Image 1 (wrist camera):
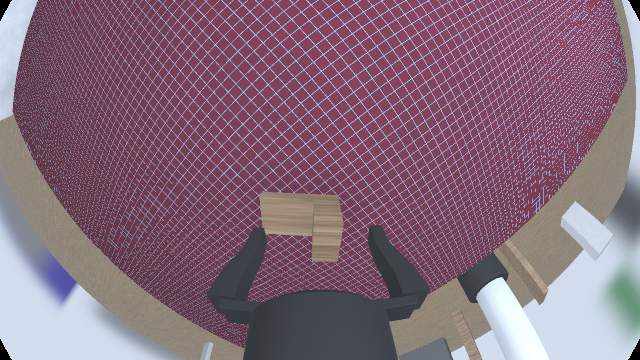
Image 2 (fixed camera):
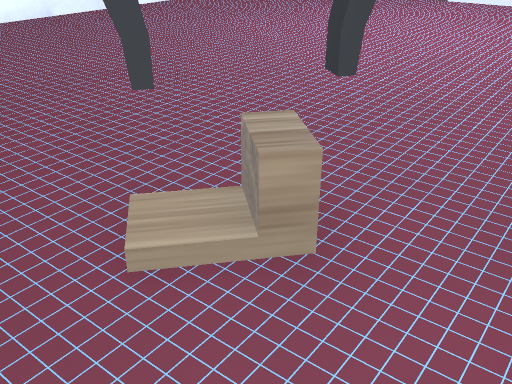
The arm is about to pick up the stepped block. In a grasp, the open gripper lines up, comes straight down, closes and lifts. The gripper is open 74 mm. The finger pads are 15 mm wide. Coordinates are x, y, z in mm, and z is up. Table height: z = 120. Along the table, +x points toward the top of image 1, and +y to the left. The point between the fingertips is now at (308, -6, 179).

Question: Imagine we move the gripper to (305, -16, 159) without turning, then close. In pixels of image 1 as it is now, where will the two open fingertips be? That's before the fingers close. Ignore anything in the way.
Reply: (282, 222) and (374, 220)

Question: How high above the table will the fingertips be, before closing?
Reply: 39 mm

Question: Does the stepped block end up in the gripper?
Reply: Yes
